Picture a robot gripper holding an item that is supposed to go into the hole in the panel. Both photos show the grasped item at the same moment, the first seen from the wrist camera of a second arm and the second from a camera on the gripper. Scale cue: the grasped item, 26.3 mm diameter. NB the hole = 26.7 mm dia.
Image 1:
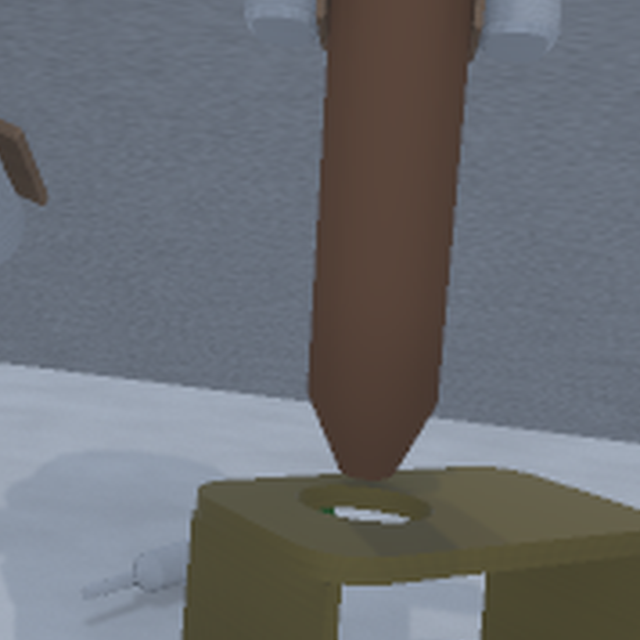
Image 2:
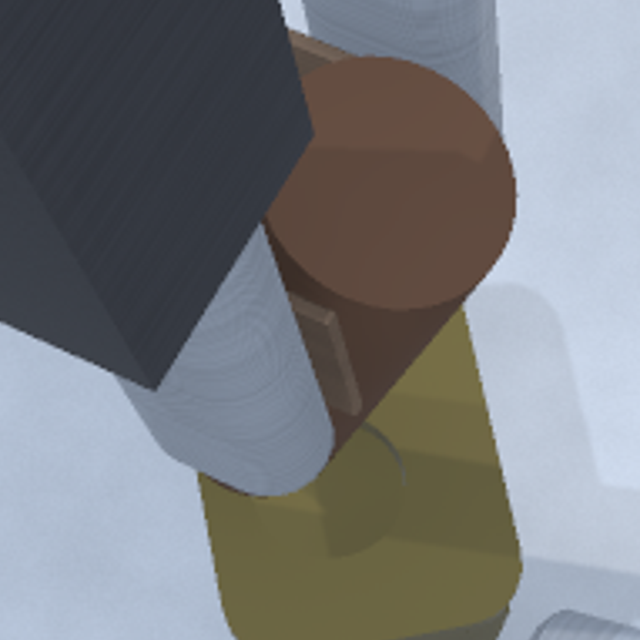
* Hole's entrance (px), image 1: (364, 502)
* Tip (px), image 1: (366, 467)
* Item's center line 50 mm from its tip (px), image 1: (384, 228)
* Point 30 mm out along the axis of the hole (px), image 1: (378, 346)
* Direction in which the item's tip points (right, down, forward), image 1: [-0.04, 0.96, 0.27]
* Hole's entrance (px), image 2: (329, 484)
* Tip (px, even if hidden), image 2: (247, 438)
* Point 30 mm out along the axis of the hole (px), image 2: (326, 424)
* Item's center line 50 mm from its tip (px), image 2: (291, 360)
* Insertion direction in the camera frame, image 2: [-0.14, 0.25, 0.96]
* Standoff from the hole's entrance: 4 mm
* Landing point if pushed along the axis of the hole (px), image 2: (249, 445)
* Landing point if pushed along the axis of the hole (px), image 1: (365, 484)

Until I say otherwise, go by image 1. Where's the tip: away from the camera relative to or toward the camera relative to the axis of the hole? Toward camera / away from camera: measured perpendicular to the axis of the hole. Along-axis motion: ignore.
Away

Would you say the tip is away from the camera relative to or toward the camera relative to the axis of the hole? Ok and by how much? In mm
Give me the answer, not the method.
Away, 15 mm

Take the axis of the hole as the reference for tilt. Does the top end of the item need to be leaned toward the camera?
No

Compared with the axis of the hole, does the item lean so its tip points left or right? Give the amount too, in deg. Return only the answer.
Right, 1°

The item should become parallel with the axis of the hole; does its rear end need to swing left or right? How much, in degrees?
Right, 1°
